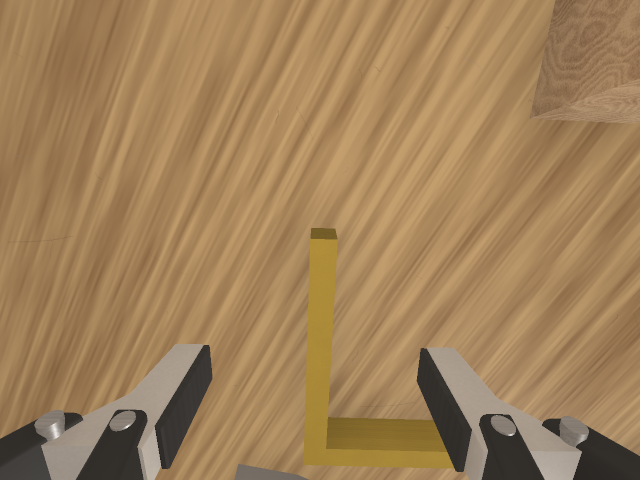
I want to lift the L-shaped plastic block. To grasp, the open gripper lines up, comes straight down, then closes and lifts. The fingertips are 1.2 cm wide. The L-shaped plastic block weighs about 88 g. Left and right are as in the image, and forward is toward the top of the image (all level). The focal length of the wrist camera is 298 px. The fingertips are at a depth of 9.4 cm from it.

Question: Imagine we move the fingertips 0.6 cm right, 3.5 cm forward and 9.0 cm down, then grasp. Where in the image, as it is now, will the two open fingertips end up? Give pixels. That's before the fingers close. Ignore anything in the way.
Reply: (269, 205) and (383, 207)

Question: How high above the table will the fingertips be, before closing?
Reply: 1.0 cm

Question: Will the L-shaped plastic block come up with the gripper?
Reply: No

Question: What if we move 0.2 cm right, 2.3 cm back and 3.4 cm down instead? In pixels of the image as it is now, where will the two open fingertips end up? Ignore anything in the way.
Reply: (248, 354) and (394, 356)

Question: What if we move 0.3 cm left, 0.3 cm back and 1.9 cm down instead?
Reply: (223, 333) and (394, 335)
